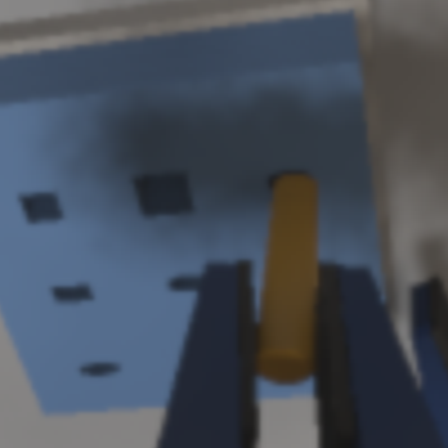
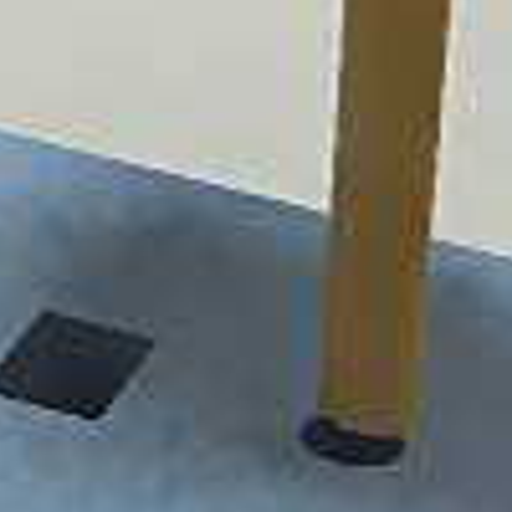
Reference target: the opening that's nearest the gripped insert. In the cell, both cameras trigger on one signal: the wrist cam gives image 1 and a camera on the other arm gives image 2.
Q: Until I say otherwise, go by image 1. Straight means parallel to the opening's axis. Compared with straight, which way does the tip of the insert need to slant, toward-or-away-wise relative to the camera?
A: Toward the camera
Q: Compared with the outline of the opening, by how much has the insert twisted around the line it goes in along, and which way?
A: Clockwise, 11°.
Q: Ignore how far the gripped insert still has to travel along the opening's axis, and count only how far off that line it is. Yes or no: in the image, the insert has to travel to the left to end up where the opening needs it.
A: Yes
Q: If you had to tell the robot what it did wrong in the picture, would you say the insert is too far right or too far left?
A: I'd say it's too far right.
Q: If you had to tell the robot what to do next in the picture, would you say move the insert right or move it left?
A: I'd say move it left.
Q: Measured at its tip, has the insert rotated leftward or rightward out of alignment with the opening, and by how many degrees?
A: Rightward, 2°
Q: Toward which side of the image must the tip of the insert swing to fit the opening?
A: Left
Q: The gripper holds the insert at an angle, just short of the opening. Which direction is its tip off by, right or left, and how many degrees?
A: Right, 2 degrees
